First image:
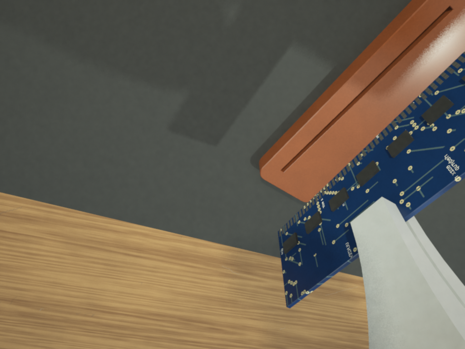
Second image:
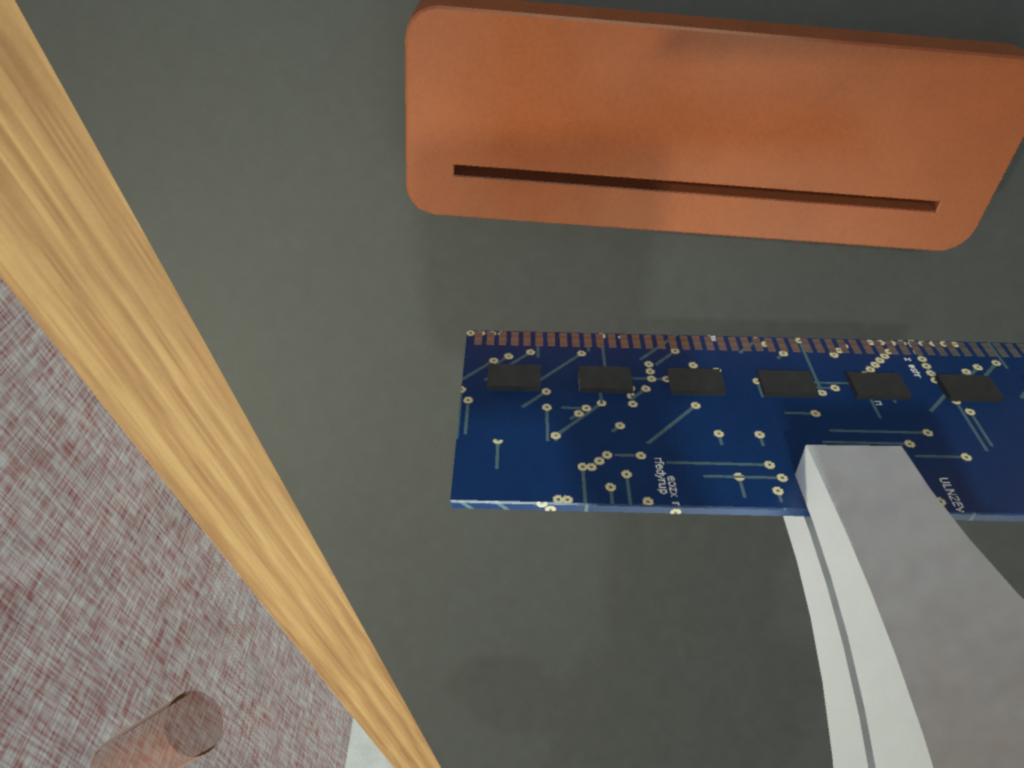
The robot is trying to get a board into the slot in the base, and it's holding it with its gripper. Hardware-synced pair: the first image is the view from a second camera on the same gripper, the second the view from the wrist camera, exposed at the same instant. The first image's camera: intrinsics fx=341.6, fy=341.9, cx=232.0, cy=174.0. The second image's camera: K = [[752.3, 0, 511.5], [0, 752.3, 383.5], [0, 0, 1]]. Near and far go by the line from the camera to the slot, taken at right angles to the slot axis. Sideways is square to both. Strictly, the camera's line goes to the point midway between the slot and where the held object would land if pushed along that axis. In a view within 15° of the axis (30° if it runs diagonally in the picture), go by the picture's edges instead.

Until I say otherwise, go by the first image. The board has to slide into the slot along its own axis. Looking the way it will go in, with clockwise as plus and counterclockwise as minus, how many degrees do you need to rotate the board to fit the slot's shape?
+4°
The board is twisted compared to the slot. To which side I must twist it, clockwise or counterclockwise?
Clockwise
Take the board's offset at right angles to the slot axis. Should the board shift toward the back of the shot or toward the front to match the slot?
Toward the back
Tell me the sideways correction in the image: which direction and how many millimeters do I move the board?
Right, 6.8 mm
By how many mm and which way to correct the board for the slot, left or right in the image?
6.8 mm right
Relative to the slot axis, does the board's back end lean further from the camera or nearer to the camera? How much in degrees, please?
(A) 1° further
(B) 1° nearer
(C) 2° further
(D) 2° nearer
D
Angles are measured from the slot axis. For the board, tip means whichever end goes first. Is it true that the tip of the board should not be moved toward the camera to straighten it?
No
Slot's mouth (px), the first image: (353, 103)
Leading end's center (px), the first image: (360, 153)
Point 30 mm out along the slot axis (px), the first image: (373, 138)
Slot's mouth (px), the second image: (700, 188)
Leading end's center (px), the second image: (763, 340)
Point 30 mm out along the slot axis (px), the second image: (734, 264)
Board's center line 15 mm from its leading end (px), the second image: (786, 400)
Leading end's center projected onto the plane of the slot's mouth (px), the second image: (712, 224)
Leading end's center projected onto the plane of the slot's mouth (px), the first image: (334, 101)
